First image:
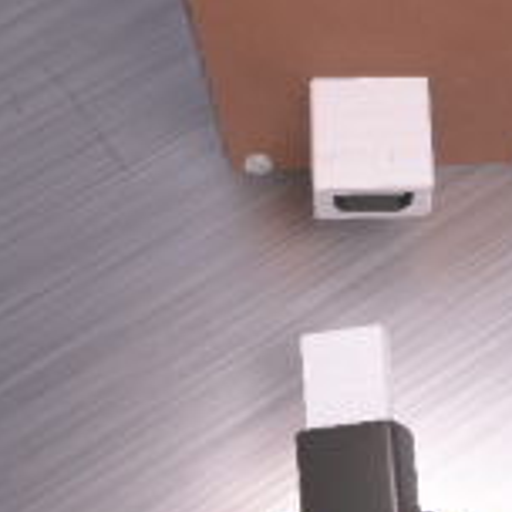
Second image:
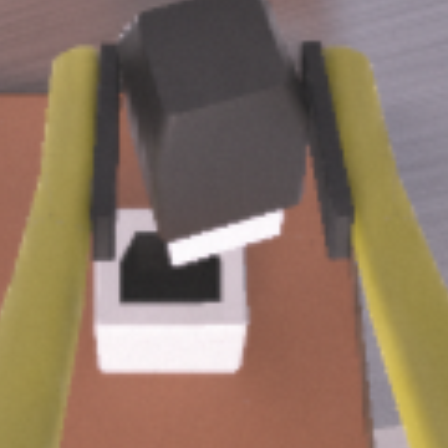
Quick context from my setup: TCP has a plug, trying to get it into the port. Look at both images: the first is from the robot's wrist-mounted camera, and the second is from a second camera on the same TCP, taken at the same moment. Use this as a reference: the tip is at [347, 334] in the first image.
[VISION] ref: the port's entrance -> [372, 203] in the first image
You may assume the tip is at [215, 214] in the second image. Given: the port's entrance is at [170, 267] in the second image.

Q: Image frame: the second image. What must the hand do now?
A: Swing the plug's rear end 3° to the right, pivoting on its tip. Roll it 15° clockwise, as seen from its rear end. Shift the plug 4.9 mm to the left and 1.0 mm away from the viewer. Then slide it straight in.

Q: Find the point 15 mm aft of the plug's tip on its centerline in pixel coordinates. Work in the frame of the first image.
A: [355, 432]

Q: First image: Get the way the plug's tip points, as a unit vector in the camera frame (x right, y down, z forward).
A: [-0.09, -0.96, 0.27]

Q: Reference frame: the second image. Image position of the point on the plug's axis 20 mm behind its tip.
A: [213, 139]

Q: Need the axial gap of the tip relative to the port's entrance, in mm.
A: 21.5 mm

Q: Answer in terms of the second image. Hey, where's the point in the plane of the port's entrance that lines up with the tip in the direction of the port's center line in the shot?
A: [209, 278]

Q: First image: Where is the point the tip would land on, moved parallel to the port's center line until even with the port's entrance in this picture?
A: [342, 201]

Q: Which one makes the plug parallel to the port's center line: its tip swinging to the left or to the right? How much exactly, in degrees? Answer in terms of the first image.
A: right, 3°

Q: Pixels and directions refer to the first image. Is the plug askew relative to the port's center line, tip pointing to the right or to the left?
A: left
